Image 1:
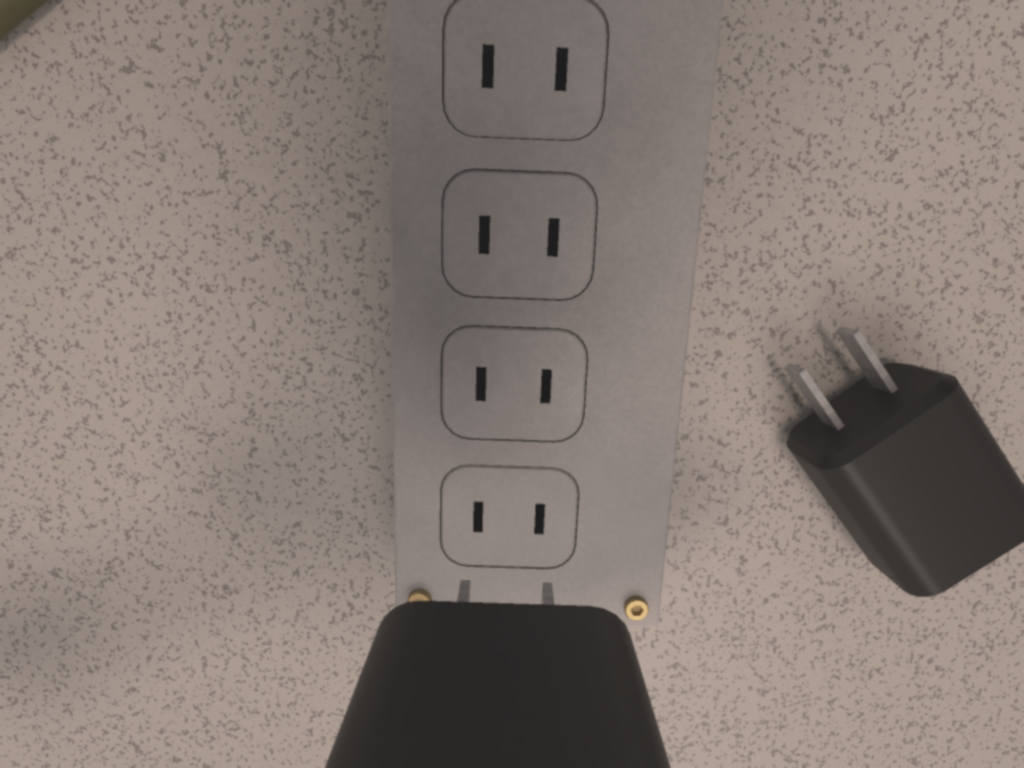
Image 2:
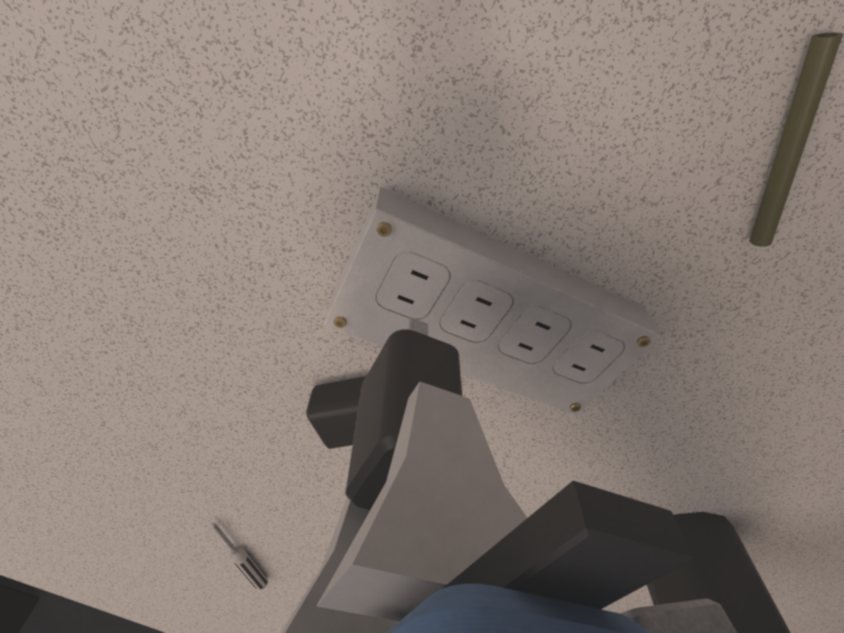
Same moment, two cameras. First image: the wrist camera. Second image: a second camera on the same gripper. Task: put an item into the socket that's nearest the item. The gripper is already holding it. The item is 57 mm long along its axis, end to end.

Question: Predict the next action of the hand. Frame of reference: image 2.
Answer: It's lined up and straight, so guide it straight in.
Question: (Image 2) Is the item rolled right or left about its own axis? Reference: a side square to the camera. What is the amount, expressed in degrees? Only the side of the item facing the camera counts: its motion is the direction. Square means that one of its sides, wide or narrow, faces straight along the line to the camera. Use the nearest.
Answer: Right, 23 degrees
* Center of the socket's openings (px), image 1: (508, 518)
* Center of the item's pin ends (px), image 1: (505, 598)
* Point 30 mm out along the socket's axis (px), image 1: (505, 605)
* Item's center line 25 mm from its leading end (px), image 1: (501, 727)
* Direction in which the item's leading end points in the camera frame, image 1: [0.00, -0.22, 0.97]
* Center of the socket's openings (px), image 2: (412, 287)
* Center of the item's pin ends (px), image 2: (410, 334)
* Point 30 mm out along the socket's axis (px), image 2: (410, 338)
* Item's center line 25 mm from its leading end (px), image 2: (408, 389)
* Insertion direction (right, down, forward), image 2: [0.00, -0.62, 0.78]
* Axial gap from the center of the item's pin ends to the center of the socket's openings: 28 mm
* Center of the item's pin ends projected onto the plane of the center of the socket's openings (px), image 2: (412, 287)
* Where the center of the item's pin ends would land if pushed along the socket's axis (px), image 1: (508, 518)
